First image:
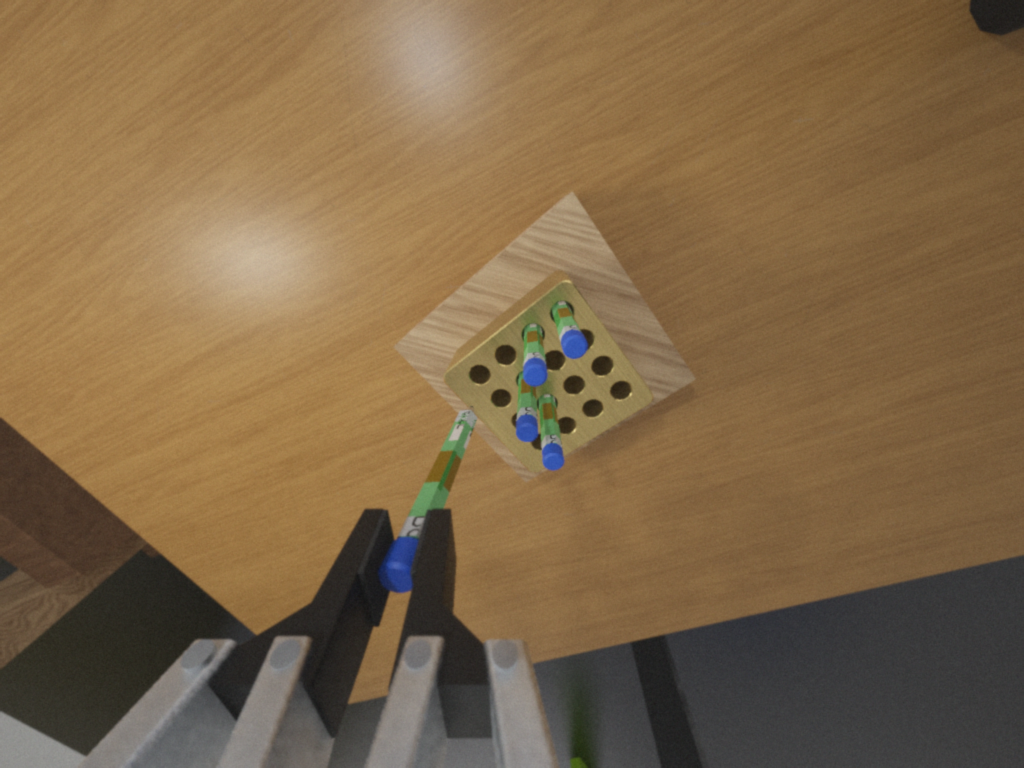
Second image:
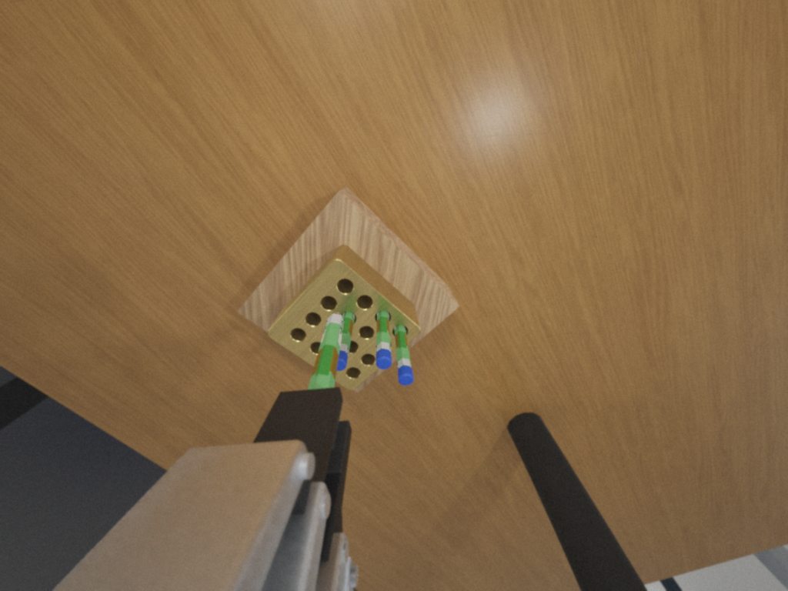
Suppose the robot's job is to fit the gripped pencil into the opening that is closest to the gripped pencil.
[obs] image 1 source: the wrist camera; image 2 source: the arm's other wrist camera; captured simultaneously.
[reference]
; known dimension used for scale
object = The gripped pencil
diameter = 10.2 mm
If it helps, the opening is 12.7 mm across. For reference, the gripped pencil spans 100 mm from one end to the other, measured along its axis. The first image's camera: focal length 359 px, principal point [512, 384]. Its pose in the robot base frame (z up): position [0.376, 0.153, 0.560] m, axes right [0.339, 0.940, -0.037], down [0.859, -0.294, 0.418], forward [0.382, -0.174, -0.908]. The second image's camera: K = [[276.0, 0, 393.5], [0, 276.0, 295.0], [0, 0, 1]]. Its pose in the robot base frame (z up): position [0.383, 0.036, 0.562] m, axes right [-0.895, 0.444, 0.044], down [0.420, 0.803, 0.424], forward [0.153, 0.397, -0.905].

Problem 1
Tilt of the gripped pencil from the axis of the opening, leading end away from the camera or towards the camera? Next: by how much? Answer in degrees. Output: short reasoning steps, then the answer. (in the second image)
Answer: If it were straight, the gripped pencil would be seen about 30° from end-on
It's seen about 26° from end-on
Its rear end leans 30 - 26 = 4° towards the camera, so its leading end points away from the camera
Answer: Away, 4°
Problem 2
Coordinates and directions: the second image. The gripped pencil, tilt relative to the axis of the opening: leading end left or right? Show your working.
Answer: Leading end at [337, 311]
50 mm back along its center line: [328, 355]
If it were straight, that would be at [323, 360]
The difference has a component of 3.4 px right
At about 2.09 px/mm, that's 3.4 / 2.09 = 1.6 mm
Its rear end leans asin(1.6 / 50) = 2° that way, so its leading end points left
Answer: Left
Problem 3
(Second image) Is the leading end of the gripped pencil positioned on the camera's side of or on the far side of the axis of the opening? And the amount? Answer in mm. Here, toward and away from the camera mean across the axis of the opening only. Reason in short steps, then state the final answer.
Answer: The second image: leading end at [337, 311], opening at [345, 286]
The first image: leading end at [472, 406], opening at [479, 375]
Let g be the gap along the axis, d the offset away from the second image's camera, and s the offset to the right in the second image
s ≈ -0.2 mm
In the second image it looks 16.9 mm out along the axis: 0.41 g + 0.91 d = 16.9
In the first image it looks 0.9 mm across the axis (right is positive): 0.99 d + 0.14 s = 0.9
Solving: g = 39.1 mm, d = 0.9 mm
Answer: Far side, 0.9 mm
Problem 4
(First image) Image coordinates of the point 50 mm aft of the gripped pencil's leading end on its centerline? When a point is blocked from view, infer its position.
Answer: [447, 463]
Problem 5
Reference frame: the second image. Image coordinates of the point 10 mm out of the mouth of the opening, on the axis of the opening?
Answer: [343, 291]
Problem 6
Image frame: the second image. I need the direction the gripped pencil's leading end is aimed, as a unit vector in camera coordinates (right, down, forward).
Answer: [-0.10, -0.38, 0.92]
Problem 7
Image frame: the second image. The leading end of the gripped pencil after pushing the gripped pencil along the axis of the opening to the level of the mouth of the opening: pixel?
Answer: [344, 287]
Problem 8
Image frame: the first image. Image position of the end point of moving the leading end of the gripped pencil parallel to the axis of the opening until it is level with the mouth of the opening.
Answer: [481, 376]
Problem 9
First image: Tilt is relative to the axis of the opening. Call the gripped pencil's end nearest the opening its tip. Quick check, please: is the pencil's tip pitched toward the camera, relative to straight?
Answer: No
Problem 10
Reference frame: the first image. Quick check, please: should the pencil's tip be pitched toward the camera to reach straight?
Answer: Yes
